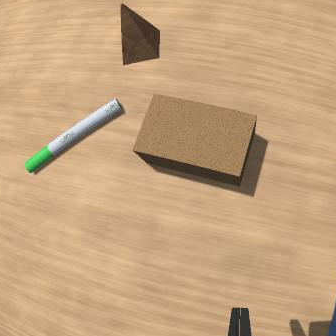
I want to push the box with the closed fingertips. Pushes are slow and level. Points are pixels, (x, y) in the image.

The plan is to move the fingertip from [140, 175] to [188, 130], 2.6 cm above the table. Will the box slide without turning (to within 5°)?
No.
